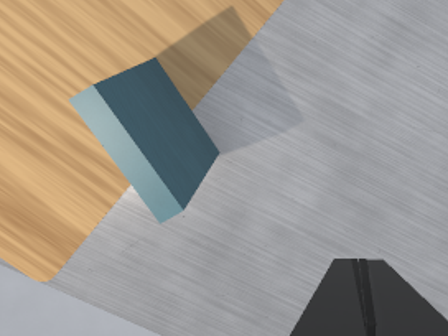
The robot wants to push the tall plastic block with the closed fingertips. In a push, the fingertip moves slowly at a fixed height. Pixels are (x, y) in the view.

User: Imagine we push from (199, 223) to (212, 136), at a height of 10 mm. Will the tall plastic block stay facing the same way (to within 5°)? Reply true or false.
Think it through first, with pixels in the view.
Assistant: In the view, it goes mostly up.
The center of mass is at (157, 130). Projected to the push's height, it's at (174, 115).
The push's line passes right of the center of mass.
Pushing up, right of the center of mass, turns it counterclockwise.
Answer: false
